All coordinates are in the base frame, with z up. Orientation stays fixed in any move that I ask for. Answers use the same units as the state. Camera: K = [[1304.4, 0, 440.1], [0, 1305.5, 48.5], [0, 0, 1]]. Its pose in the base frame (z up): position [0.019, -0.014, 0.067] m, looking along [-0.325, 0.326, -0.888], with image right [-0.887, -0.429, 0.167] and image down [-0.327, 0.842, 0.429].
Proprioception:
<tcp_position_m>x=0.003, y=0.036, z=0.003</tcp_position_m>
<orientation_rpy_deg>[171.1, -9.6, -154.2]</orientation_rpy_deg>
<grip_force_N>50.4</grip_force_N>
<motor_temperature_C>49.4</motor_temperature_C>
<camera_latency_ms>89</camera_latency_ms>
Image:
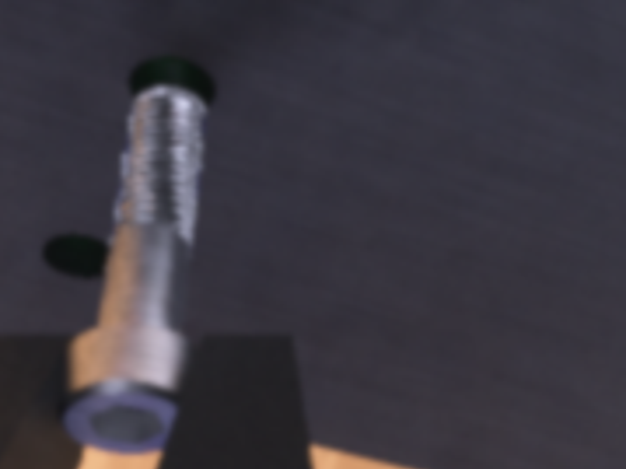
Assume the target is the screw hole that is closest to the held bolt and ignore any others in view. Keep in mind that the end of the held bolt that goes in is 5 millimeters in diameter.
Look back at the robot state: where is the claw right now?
x=0.003, y=0.036, z=0.003

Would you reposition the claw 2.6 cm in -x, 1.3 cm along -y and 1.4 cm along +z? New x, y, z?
x=-0.023, y=0.023, z=0.017

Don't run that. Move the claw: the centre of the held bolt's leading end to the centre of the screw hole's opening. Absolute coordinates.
x=0.003, y=0.035, z=0.001
